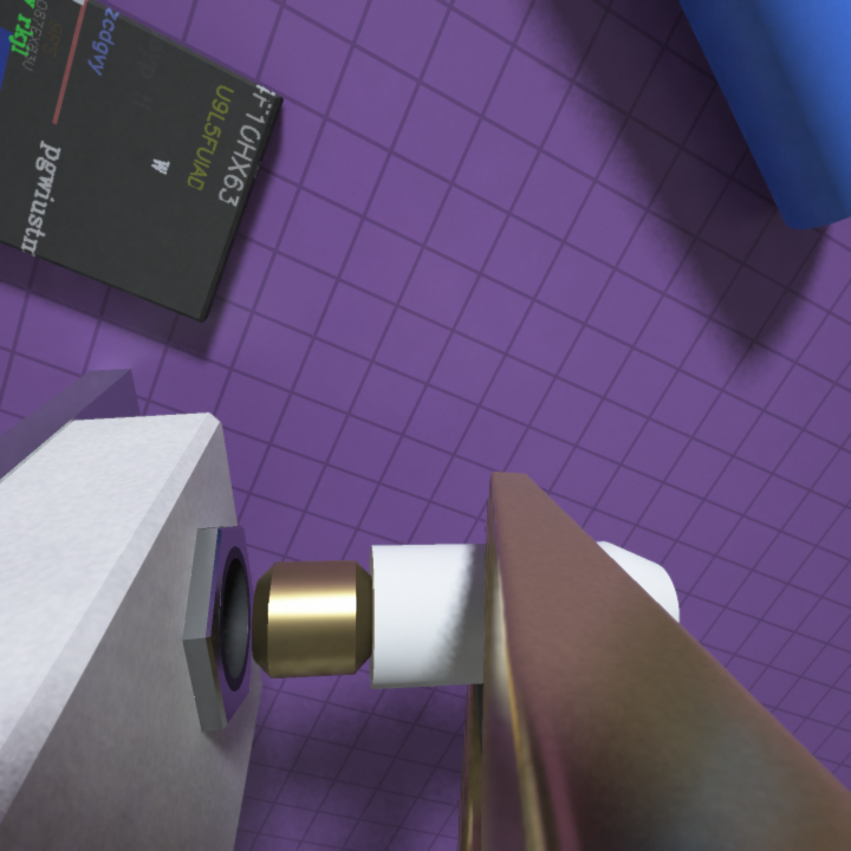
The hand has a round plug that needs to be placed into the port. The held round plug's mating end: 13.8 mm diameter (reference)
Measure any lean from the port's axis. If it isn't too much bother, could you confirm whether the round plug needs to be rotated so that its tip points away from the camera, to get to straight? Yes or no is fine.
Yes
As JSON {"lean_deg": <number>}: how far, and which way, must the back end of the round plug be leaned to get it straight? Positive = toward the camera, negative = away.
{"lean_deg": 3.0}
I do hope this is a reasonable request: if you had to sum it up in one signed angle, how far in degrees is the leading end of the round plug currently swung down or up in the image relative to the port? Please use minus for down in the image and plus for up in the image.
+3.5°
